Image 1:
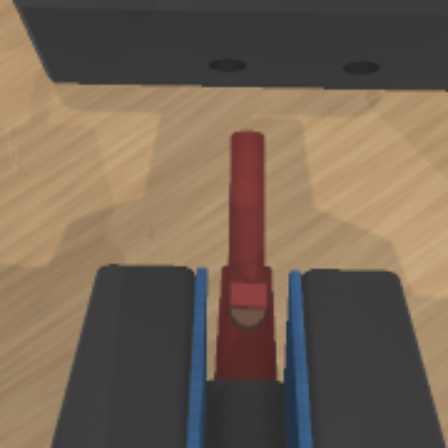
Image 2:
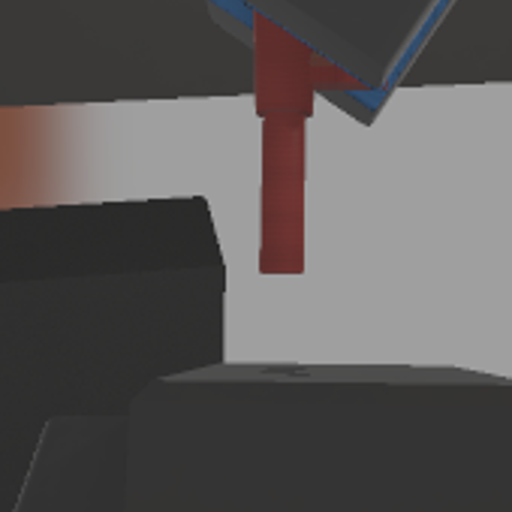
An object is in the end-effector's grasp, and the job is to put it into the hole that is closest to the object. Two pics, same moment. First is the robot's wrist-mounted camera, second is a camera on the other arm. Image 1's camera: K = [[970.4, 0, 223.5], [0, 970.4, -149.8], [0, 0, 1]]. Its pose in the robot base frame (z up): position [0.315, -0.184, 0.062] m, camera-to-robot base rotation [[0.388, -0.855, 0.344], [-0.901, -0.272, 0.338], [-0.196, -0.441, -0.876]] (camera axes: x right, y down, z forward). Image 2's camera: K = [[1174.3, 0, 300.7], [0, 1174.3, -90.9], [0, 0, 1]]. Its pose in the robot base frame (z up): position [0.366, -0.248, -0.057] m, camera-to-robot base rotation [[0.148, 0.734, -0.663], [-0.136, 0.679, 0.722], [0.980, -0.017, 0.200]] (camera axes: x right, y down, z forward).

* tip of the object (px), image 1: [247, 135]
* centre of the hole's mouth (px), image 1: [227, 65]
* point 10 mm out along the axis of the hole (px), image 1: [225, 160]
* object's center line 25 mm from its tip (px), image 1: [245, 415]
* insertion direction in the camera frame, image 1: [0.02, -0.85, 0.53]
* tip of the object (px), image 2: [281, 273]
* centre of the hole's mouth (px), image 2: [291, 368]
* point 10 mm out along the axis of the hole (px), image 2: [293, 239]
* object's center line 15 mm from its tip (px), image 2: [284, 88]
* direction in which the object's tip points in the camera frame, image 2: [-0.01, 0.94, -0.34]
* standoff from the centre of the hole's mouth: 7 mm
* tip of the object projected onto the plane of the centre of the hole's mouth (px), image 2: [279, 369]
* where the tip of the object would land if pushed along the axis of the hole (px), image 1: [248, 68]
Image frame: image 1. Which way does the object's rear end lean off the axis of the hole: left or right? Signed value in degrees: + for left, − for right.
0
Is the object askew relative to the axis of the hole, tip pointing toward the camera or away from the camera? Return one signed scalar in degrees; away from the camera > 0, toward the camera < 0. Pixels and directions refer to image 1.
0
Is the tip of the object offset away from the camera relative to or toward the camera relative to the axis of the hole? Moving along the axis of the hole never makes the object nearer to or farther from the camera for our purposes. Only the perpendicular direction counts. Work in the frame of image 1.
away
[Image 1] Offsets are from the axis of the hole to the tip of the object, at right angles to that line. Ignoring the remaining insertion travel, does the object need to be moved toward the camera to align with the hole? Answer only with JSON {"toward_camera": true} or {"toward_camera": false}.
{"toward_camera": true}
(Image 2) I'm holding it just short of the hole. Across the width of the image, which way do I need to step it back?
To the right.
